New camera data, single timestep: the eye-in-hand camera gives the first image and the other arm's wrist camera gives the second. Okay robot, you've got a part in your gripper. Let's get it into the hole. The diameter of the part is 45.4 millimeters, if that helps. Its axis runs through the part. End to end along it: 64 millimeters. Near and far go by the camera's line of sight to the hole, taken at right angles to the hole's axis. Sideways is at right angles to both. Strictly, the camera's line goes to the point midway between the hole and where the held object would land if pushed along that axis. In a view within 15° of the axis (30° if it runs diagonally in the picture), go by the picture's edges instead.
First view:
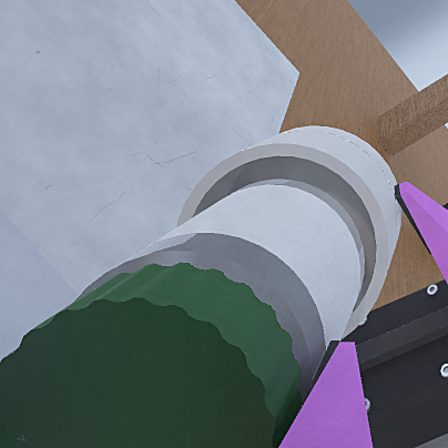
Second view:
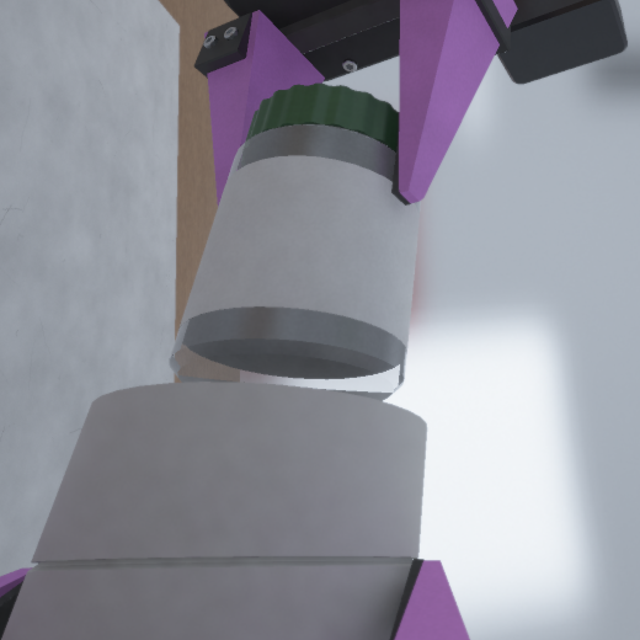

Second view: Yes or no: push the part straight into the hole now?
Yes. It's lined up and straight, so push it straight in.

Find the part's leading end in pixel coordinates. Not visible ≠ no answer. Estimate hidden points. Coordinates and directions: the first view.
(281, 261)

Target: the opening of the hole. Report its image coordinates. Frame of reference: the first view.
(281, 250)

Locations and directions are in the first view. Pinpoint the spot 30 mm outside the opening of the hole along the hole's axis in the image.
(234, 303)

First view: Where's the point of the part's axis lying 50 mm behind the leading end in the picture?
(180, 382)

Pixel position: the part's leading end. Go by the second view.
(291, 386)

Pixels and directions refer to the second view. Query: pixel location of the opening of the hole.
(272, 425)

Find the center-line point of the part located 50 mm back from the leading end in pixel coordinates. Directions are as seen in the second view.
(330, 186)

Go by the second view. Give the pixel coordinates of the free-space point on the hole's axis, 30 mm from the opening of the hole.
(301, 287)

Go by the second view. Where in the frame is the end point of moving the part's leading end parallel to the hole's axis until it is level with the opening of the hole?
(283, 423)

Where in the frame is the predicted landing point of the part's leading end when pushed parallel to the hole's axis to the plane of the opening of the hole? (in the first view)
(290, 250)
